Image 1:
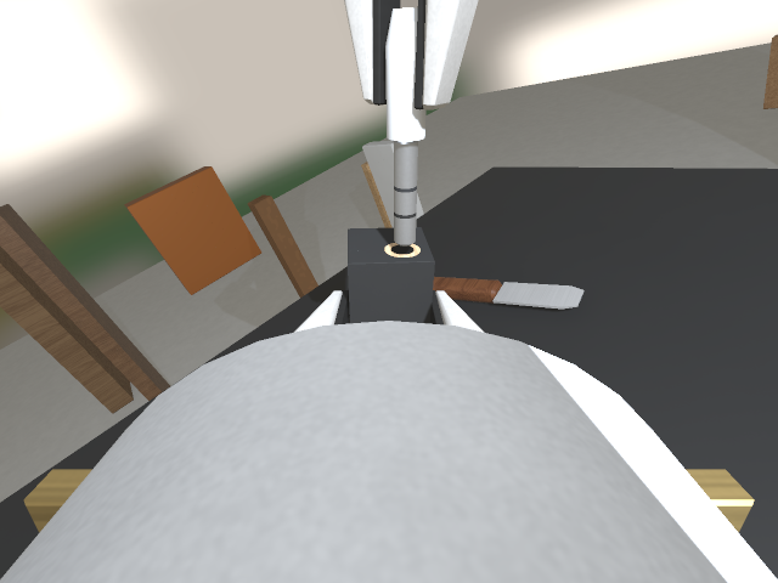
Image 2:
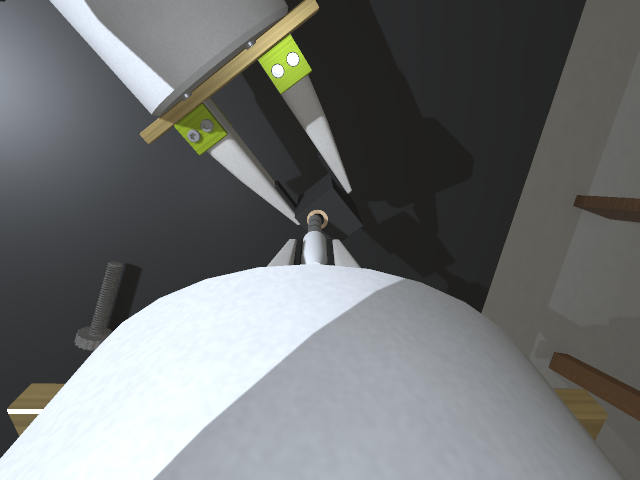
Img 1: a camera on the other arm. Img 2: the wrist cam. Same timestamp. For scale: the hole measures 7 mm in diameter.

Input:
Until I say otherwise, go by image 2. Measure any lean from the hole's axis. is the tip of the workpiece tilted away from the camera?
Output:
yes

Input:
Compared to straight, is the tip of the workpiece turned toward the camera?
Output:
No

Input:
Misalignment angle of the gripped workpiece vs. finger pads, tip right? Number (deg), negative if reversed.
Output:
0
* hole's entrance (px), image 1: [402, 249]
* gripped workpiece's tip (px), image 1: [404, 243]
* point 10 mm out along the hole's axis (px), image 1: [403, 218]
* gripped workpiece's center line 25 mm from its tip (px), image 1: [405, 156]
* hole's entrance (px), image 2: [317, 219]
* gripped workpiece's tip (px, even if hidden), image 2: [314, 220]
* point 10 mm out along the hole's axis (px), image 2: [317, 226]
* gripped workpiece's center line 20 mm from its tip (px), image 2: [314, 233]
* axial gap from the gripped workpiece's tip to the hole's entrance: 2.8 mm
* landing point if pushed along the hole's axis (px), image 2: [314, 218]
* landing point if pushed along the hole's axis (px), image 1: [404, 251]

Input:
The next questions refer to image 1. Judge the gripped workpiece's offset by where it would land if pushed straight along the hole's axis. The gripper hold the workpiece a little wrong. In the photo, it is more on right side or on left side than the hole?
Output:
Right side
